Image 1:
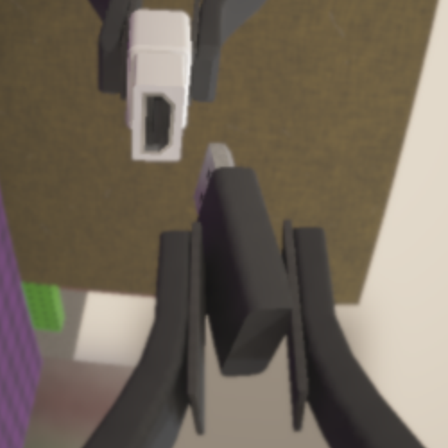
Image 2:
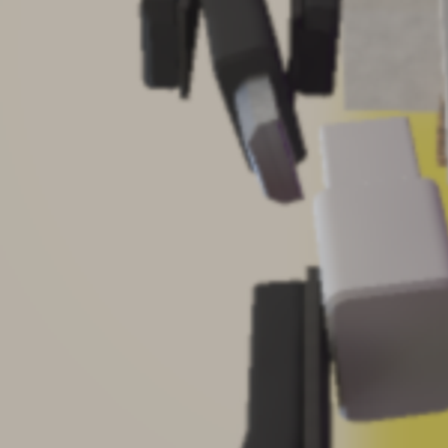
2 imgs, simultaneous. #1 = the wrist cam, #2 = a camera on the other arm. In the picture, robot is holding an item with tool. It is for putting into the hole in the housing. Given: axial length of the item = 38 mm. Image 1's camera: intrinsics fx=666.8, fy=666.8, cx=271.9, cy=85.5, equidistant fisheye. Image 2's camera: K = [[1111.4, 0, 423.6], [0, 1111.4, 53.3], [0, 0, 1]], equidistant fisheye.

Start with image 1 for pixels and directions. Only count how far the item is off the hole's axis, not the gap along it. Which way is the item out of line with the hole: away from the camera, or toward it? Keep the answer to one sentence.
It is out of line away from the camera.
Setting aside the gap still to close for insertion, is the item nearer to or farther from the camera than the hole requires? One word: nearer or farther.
farther
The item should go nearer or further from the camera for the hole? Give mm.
Nearer, 5 mm.
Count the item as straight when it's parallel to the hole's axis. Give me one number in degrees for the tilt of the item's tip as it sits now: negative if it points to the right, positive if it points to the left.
+6°
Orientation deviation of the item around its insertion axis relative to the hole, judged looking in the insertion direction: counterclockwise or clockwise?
clockwise
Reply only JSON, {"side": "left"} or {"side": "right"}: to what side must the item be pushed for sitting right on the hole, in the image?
{"side": "left"}
